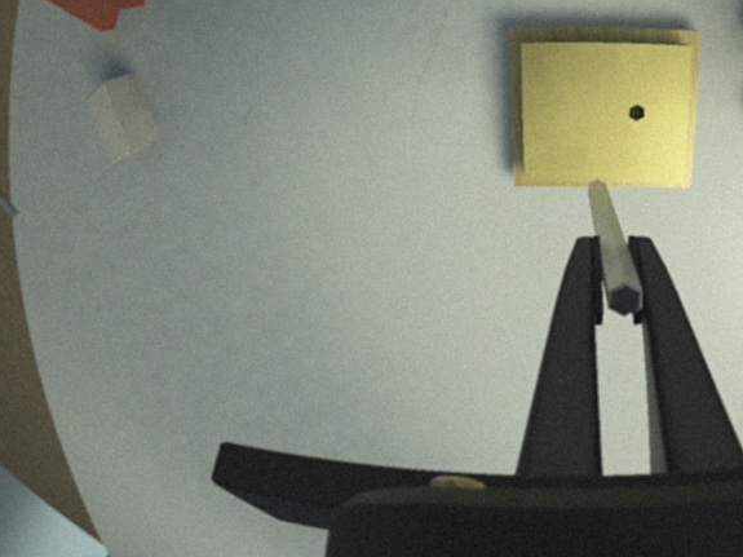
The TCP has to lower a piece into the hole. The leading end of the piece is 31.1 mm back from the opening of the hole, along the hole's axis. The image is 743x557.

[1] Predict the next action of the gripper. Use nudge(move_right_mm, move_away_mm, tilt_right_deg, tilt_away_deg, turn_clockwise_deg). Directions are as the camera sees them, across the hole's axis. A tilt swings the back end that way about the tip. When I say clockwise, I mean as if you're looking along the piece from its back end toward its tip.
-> nudge(17.3, -8.0, -3, 7, 0)

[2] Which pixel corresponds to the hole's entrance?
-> [636, 112]

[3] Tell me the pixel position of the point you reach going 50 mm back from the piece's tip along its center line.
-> [614, 256]

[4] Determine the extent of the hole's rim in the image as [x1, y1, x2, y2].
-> [628, 104, 644, 121]

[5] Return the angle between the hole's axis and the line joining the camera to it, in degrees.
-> 14°

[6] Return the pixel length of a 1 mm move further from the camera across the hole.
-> 3.2

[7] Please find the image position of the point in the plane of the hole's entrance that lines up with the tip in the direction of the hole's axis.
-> [591, 153]

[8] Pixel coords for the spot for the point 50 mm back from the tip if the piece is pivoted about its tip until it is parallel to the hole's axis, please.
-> [611, 291]
